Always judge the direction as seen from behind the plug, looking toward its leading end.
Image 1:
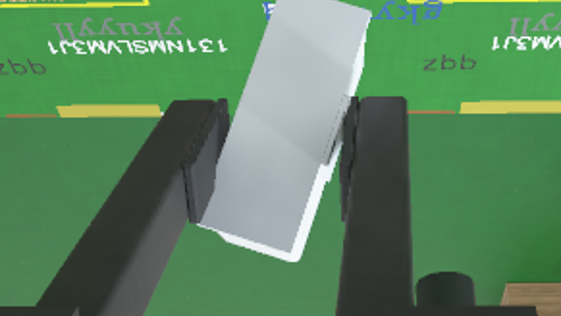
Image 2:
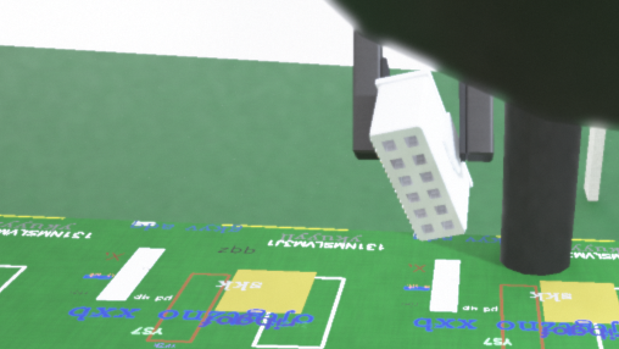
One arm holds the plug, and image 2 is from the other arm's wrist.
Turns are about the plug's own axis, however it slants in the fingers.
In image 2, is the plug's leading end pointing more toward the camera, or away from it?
Toward

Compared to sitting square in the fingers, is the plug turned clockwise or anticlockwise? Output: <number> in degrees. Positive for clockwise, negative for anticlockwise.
18
